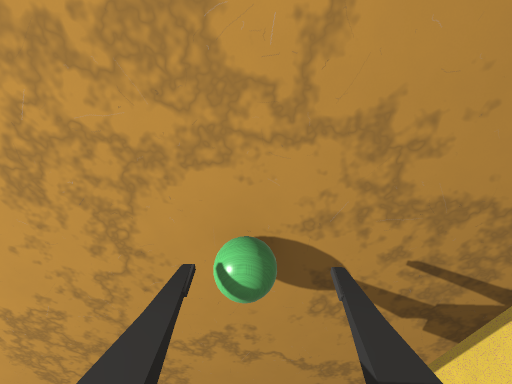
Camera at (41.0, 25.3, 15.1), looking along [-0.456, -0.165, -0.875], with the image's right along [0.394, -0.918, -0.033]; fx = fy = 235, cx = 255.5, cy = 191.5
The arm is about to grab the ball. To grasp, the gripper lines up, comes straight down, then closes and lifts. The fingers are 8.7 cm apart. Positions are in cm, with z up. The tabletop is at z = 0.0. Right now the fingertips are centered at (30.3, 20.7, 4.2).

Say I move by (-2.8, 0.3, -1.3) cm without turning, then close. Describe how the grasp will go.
It's held firmly, and lifts cleanly.

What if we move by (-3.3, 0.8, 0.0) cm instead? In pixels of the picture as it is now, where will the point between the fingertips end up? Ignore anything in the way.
(232, 295)

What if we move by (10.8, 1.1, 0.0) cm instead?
(342, 96)

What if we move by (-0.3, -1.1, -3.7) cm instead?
(273, 238)

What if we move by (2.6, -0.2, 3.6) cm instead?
(289, 292)
